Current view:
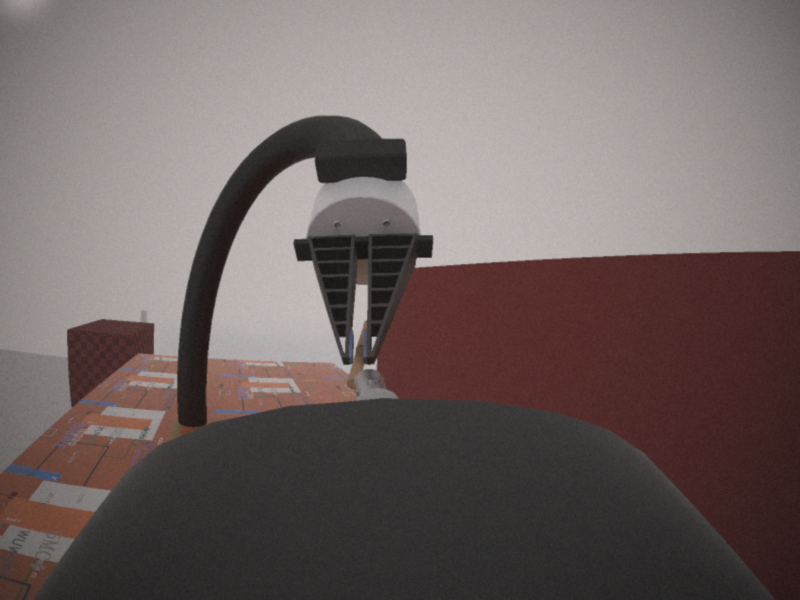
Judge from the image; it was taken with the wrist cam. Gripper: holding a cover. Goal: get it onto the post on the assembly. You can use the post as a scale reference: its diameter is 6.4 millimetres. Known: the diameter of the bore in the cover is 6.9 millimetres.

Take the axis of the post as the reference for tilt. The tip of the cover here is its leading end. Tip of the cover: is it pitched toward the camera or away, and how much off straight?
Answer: Away, 9°
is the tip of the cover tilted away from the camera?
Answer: yes
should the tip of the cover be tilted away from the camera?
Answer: no
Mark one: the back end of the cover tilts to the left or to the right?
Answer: right
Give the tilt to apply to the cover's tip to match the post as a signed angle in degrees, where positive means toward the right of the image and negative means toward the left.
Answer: +5°
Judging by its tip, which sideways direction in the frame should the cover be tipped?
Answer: Right
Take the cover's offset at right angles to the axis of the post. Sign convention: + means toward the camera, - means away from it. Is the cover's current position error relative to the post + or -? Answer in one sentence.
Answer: The error is +.
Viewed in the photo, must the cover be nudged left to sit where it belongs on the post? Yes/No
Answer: Yes
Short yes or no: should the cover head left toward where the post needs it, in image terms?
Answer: Yes
